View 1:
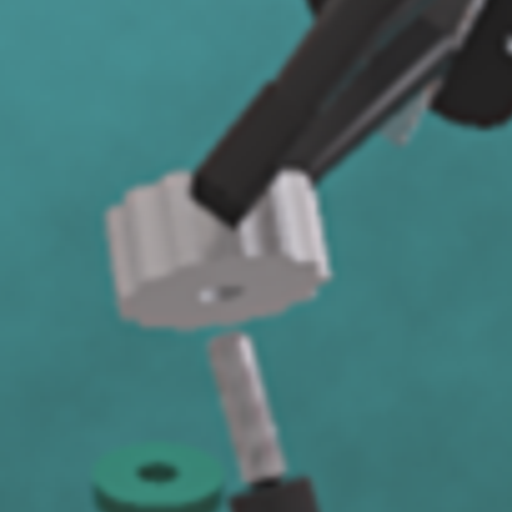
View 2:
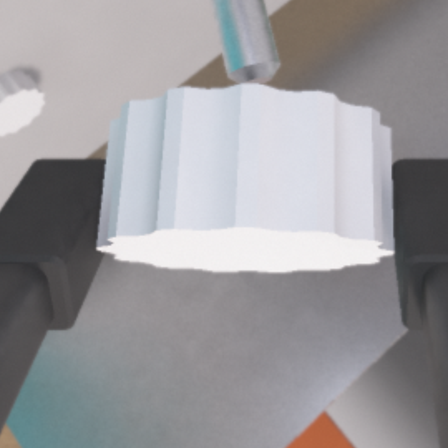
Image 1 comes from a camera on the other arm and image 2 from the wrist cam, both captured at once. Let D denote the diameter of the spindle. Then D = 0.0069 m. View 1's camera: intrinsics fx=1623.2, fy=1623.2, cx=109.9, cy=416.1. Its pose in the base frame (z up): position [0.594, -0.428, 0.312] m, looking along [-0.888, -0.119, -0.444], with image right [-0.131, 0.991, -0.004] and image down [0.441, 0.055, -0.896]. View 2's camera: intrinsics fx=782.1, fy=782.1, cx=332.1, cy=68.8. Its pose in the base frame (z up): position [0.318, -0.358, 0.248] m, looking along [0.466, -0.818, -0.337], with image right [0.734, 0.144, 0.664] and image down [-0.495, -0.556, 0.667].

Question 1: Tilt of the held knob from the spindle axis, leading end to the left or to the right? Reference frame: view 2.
Right

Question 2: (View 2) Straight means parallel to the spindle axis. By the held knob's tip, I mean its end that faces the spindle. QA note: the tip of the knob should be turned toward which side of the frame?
Left

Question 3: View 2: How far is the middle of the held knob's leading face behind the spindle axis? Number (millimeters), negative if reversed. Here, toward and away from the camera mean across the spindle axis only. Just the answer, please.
-2

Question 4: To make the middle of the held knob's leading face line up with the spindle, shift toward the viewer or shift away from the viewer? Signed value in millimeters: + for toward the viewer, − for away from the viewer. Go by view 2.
-2

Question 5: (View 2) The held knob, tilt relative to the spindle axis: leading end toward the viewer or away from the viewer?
Away
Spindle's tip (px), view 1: [225, 334]
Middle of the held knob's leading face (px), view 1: [222, 293]
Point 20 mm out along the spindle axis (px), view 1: [191, 212]
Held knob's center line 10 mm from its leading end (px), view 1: [213, 235]
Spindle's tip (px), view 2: [256, 81]
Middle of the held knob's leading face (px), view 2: [252, 131]
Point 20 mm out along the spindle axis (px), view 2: [294, 236]
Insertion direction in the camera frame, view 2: [-0.25, -0.95, 0.21]
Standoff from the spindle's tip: 6 mm
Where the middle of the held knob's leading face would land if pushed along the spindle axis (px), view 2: [241, 82]
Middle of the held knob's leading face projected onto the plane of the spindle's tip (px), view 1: [233, 332]
